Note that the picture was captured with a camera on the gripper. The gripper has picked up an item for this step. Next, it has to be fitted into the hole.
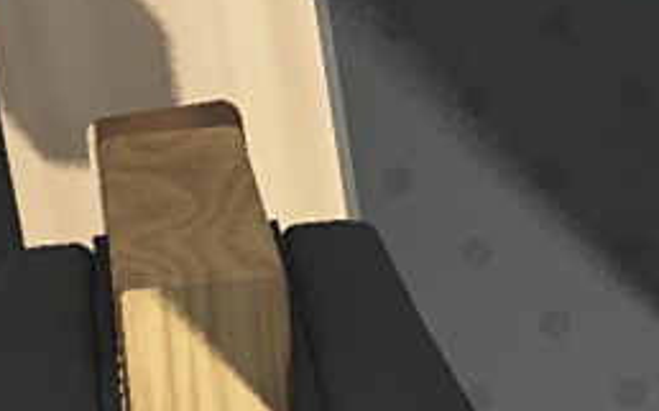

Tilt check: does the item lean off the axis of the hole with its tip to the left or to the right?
left
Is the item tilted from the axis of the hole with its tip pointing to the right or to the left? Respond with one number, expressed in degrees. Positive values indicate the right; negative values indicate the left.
-6
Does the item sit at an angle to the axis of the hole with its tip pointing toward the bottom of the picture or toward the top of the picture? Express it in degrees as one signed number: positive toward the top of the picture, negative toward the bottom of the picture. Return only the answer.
+4
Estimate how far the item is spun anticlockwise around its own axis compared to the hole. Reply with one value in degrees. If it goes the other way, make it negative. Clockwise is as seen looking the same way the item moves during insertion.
-5
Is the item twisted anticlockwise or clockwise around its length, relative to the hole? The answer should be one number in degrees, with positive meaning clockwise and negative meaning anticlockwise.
+5
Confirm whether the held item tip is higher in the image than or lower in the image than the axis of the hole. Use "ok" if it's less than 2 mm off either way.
ok
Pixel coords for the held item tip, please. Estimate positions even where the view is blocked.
(176, 196)
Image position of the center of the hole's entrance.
(173, 184)
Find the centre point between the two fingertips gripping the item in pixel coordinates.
(187, 260)
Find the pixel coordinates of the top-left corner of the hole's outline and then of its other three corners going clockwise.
(83, 120), (238, 96), (263, 247), (109, 269)
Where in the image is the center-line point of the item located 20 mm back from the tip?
(194, 295)
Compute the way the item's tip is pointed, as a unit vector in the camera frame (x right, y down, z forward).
[-0.03, -0.32, 0.95]
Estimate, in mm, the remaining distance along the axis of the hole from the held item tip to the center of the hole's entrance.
Unclear when looking along the axis: probably 0 to 13 mm. A side view would settle it.
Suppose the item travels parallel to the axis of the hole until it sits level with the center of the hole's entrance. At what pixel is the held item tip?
(178, 183)
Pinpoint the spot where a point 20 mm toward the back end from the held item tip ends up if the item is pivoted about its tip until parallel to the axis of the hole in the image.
(163, 274)
